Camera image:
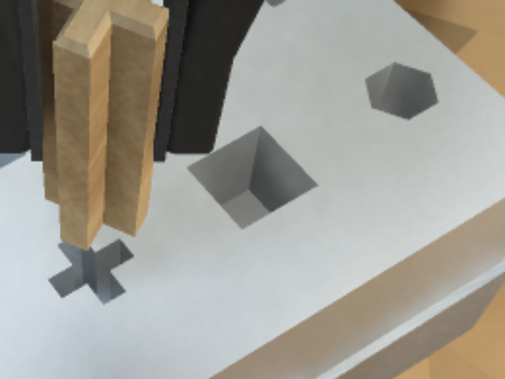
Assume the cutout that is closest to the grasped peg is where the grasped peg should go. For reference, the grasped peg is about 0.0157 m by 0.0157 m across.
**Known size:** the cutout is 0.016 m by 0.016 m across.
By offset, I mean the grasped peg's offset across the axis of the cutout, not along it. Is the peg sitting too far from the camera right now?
No

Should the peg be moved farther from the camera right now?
Yes

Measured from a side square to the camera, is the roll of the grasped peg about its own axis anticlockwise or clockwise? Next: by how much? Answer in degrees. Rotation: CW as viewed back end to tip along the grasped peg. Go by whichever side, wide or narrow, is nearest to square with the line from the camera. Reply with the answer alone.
clockwise, 24°

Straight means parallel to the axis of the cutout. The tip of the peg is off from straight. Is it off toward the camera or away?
away

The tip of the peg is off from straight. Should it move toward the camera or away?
toward

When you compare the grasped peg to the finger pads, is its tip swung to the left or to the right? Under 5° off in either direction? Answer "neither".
neither

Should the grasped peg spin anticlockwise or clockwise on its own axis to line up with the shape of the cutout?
clockwise

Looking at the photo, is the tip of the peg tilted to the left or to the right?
To the left.

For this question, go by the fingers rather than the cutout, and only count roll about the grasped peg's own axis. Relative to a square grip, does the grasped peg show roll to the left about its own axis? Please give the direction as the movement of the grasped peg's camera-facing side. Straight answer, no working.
yes
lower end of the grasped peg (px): [95, 209]
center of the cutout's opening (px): [91, 268]
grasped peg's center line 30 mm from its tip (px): [100, 70]
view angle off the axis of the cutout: 35°
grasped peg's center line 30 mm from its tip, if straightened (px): [87, 55]
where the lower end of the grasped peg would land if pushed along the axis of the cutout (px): [100, 289]
